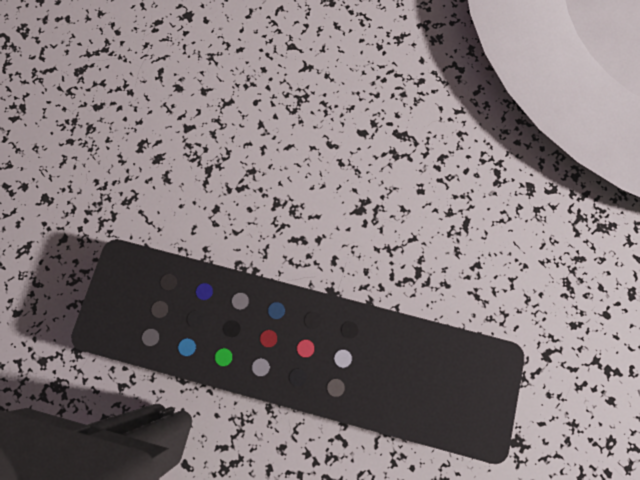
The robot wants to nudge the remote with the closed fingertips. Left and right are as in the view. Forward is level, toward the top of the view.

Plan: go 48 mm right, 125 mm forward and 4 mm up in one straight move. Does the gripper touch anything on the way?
Yes.
